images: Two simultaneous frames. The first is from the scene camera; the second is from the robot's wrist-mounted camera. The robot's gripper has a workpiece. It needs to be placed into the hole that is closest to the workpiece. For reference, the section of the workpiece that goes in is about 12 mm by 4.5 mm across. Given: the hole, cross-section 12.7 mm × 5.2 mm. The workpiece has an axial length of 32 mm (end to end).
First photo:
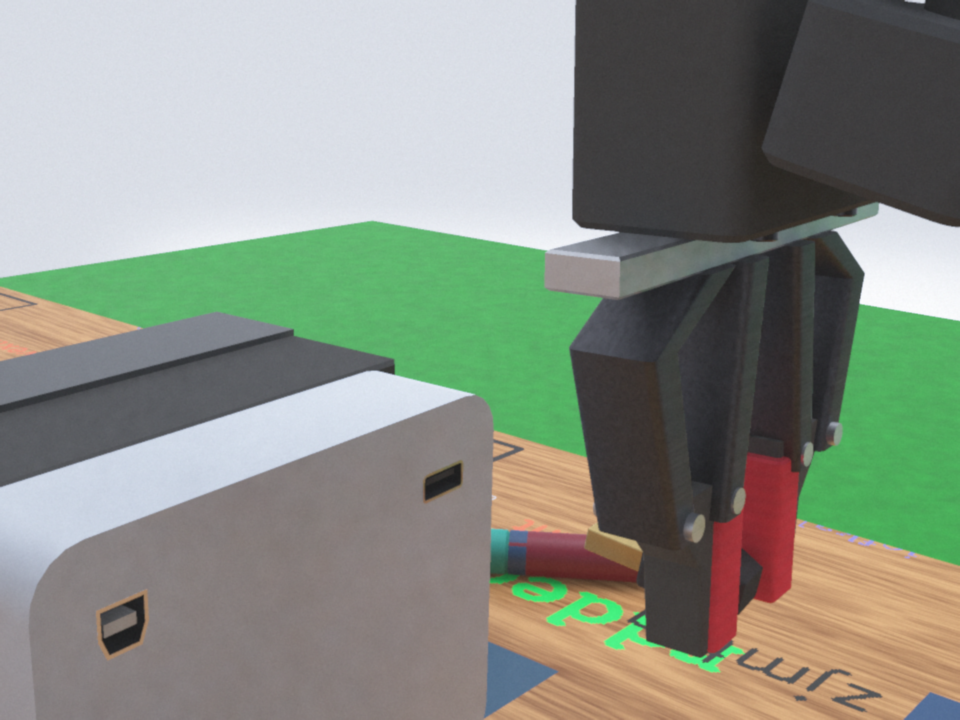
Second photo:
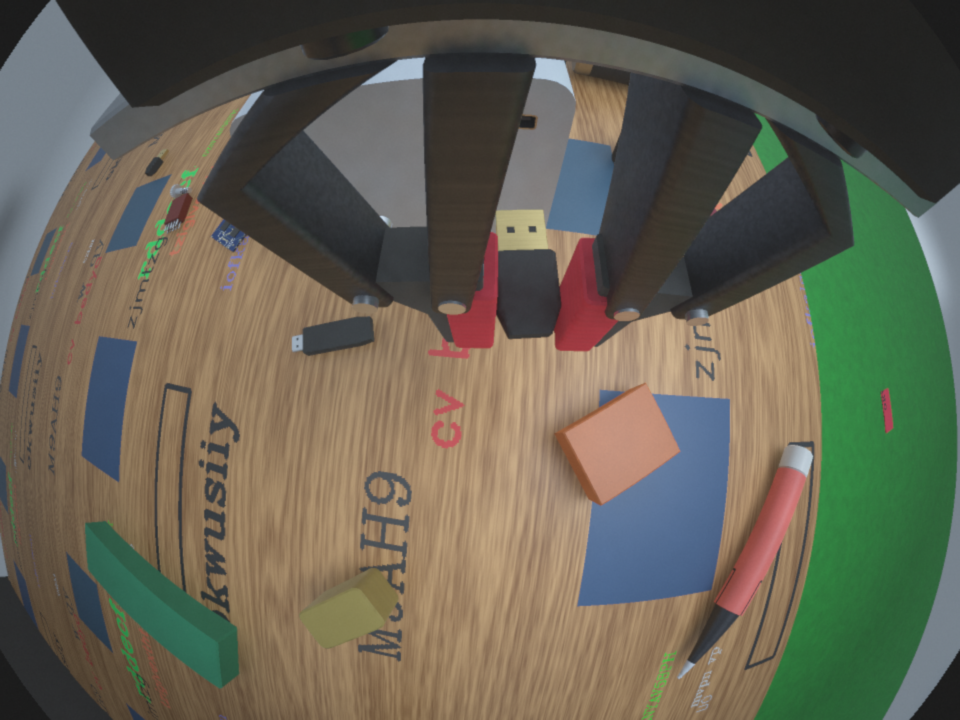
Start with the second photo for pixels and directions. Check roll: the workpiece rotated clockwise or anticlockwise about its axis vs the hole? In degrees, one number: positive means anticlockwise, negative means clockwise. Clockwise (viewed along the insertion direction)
0
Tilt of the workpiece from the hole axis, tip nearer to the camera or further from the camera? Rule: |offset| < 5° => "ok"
nearer
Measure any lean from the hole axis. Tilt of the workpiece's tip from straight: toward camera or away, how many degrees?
Toward, 9°
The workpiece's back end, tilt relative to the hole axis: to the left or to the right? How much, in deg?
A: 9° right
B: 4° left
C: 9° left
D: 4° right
D
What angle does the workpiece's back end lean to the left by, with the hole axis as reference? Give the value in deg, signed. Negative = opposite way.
-4
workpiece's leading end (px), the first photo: (599, 528)
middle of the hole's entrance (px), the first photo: (443, 481)
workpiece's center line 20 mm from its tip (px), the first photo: (693, 566)
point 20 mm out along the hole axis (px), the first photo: (520, 504)
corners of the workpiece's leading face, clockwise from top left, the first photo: (587, 528), (614, 508), (610, 527), (583, 548)
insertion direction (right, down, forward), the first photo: [-0.80, -0.18, 0.57]
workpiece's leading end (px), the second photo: (518, 213)
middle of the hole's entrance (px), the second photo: (515, 121)
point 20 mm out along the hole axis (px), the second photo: (516, 162)
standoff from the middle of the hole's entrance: 38.7 mm
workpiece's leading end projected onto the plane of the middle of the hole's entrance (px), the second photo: (515, 121)
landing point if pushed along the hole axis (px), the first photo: (443, 481)
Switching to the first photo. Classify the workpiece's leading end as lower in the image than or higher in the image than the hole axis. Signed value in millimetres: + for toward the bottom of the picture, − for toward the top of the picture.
0.1
